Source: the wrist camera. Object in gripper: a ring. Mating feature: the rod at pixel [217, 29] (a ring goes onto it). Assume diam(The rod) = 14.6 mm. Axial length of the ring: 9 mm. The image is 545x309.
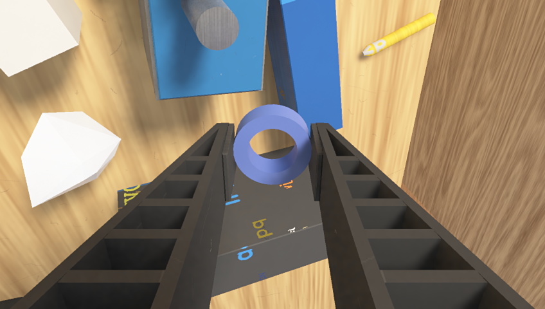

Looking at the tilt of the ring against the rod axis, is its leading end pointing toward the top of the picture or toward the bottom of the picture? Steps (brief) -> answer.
Leading end at (272, 138)
10 mm back along its center line: (272, 152)
If it were straight, that would be at (282, 155)
The difference has a component of 4.0 px toward the top of the picture
At about 2.47 px/mm, that's 4.0 / 2.47 = 1.6 mm
Its tail end leans asin(1.6 / 10) = 9° that way, so its leading end points toward the bottom of the picture
So: Down
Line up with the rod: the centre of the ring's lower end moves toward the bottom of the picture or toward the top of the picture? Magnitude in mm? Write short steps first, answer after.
Leading end at (272, 138), rod at (217, 29)
Gap along the axis ≈ 24.6 mm
Pushed straight on, it lands at (251, 103)
Its miss has a component of 78.6 px toward the bottom of the picture
Scale that way ≈ 2.57 px/mm
Offset = 78.6 / 2.57 = 30.6 mm
So: 30.6 mm up
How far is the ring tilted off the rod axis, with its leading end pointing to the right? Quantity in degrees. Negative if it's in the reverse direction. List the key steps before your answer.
Leading end at (272, 138)
10 mm back along its center line: (272, 152)
If it were straight, that would be at (282, 155)
The difference has a component of 9.9 px to the left
At about 3.0 px/mm, that's 9.9 / 3.0 = 3.3 mm
Its tail end leans asin(3.3 / 10) = 19° that way, so its leading end points to the right
So: 19
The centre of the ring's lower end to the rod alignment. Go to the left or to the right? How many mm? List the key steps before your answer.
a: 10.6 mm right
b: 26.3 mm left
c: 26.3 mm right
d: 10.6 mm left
Leading end at (272, 138), rod at (217, 29)
Gap along the axis ≈ 24.6 mm
Pushed straight on, it lands at (251, 103)
Its miss has a component of 28.6 px to the right
Scale that way ≈ 2.71 px/mm
Offset = 28.6 / 2.71 = 10.6 mm
So: d
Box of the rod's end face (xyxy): [196, 6, 238, 50]
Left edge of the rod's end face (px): (196, 31)
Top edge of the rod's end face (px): (216, 6)
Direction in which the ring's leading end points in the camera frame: [0.00, -0.48, 0.88]
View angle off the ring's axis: 26°
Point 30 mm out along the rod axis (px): (242, 66)
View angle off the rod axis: 22°
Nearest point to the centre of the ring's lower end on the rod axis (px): (237, 58)
